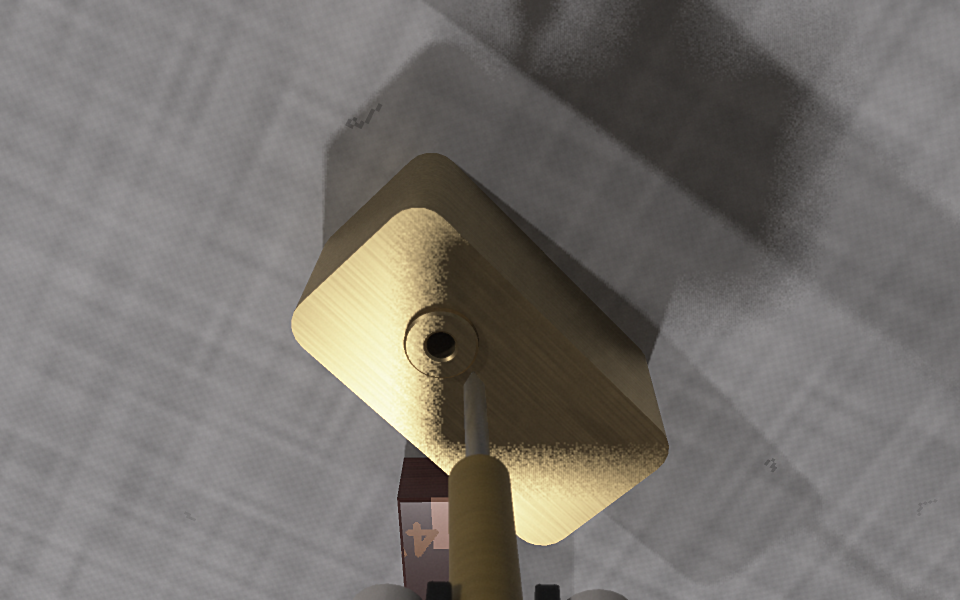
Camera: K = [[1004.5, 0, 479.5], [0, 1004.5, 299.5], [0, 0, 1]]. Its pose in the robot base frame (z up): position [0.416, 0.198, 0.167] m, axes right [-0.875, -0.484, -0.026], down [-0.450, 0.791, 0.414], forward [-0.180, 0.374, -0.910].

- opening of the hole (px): (440, 346)
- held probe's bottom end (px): (473, 372)
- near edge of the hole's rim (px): (442, 333)
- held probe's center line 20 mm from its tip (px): (477, 447)
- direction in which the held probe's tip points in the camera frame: [-0.03, -0.40, 0.92]
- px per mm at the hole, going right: 6.5
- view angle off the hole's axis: 27 degrees
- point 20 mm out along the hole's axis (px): (431, 414)
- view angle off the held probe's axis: 28 degrees
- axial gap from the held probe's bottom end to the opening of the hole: 10.0 mm
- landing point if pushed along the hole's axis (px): (475, 341)
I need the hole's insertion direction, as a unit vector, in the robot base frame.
[0.00, 0.00, -1.00]
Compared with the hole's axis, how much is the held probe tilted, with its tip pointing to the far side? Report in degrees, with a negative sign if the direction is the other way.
1
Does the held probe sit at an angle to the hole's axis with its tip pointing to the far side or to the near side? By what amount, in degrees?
1 degree to the far side
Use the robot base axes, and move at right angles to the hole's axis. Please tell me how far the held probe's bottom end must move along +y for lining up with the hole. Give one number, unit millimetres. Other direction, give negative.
3.4
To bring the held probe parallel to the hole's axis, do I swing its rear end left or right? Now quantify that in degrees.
3 degrees left
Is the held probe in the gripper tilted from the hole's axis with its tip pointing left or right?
left
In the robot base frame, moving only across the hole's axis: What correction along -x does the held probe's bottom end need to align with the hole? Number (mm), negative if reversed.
-4.2
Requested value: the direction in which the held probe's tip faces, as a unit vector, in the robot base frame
[0.04, 0.04, -1.00]
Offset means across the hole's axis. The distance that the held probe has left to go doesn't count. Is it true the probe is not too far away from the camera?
Yes
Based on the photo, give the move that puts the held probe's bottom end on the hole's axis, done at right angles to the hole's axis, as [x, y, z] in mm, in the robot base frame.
[4.2, 3.4, 0.0]
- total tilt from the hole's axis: 3 degrees
